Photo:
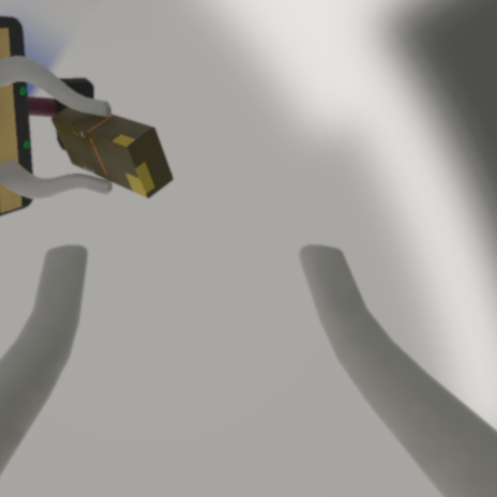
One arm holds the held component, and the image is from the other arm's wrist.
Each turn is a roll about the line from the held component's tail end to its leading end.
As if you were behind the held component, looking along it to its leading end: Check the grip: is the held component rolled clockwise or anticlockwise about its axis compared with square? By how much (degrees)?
24° clockwise
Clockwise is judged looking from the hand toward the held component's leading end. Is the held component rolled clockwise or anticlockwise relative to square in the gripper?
Clockwise
